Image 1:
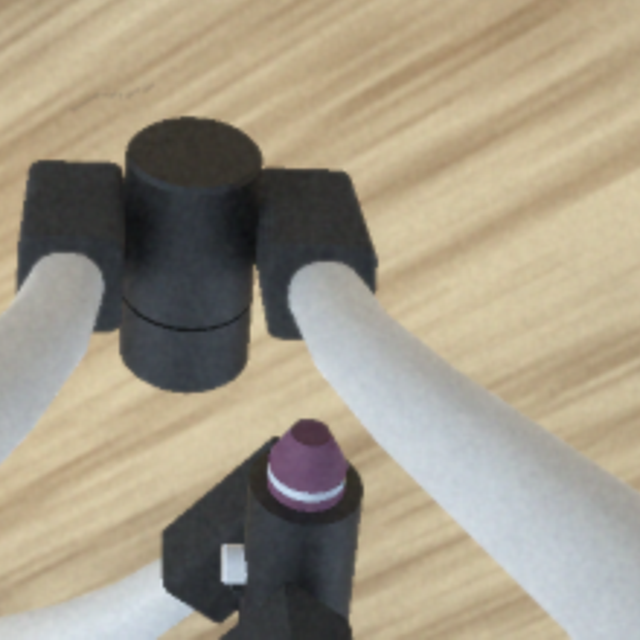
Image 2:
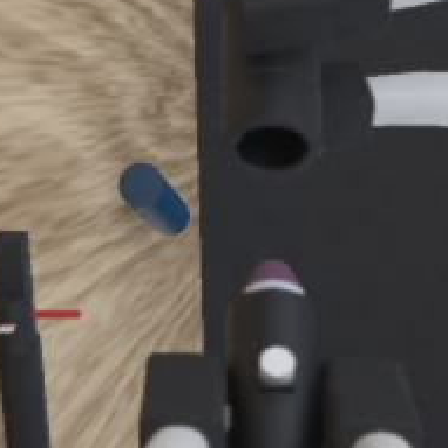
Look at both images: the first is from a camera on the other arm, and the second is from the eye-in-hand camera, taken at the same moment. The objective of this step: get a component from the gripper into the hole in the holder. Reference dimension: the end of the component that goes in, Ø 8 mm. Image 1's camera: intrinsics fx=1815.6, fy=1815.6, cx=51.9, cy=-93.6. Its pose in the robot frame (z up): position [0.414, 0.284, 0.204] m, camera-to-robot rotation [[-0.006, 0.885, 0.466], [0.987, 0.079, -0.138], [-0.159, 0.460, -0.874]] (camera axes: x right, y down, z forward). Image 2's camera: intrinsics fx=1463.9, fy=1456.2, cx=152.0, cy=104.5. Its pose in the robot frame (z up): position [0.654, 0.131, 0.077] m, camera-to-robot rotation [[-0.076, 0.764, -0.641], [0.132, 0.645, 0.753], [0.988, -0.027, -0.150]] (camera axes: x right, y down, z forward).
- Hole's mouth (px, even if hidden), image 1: (183, 352)
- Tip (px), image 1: (310, 432)
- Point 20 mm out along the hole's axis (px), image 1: (175, 503)
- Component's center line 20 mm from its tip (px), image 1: (297, 577)
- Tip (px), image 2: (272, 268)
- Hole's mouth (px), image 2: (271, 150)
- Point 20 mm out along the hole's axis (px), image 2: (273, 282)
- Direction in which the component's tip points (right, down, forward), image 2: [0.04, -0.76, 0.65]
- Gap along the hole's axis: 9.1 mm
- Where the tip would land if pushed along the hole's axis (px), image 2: (272, 212)
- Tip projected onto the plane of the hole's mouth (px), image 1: (317, 361)
